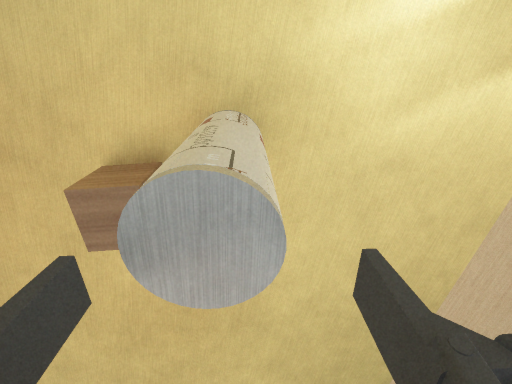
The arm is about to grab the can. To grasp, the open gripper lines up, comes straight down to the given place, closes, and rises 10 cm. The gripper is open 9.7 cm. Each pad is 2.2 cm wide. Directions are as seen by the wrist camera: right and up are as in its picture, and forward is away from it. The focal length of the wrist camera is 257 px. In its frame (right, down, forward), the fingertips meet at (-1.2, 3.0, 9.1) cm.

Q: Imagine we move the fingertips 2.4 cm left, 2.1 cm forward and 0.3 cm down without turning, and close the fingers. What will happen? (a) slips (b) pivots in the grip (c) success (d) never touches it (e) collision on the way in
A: a

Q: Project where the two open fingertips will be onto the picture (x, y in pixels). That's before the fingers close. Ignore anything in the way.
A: (62, 270) and (285, 264)
